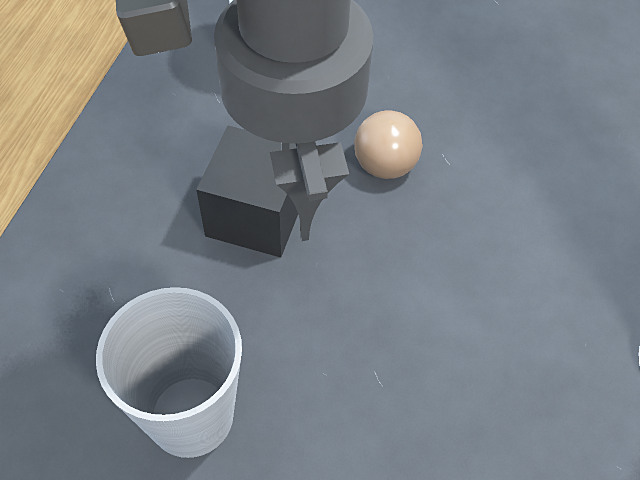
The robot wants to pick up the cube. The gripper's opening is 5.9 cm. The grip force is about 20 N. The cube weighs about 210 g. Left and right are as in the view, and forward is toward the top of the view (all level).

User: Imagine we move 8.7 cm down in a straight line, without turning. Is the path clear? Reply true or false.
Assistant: true
